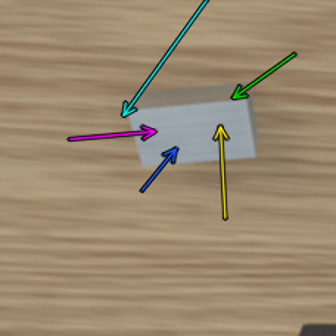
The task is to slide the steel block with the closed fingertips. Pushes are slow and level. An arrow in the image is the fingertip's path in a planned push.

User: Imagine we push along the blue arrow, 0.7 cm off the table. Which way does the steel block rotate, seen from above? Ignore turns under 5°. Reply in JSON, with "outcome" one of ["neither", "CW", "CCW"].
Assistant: {"outcome": "CW"}
